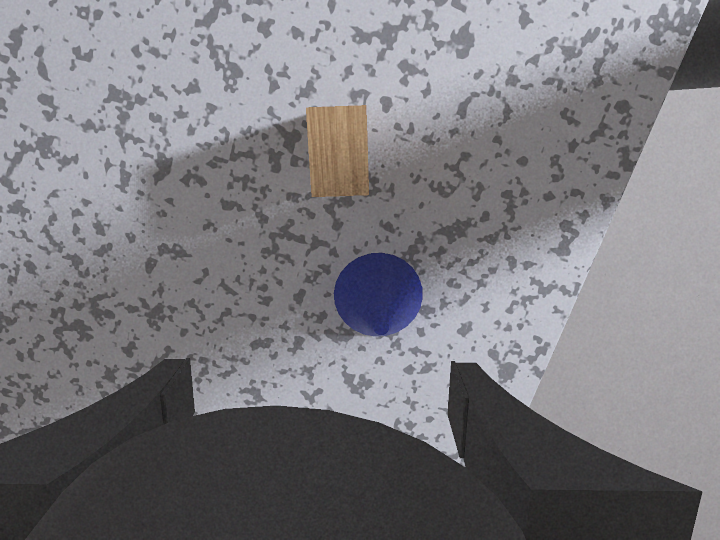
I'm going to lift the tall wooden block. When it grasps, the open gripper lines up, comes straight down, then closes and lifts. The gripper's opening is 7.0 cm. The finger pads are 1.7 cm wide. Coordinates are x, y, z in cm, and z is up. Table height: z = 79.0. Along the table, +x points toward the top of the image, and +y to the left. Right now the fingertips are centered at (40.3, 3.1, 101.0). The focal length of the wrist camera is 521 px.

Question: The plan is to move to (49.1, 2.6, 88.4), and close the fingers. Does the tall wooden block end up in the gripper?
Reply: No

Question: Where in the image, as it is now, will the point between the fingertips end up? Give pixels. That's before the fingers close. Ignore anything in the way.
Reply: (347, 75)

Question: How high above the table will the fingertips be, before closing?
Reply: 9.4 cm

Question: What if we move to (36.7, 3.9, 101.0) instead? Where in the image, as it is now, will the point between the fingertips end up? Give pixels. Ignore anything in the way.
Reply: (296, 497)

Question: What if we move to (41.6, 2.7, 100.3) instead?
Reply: (336, 334)
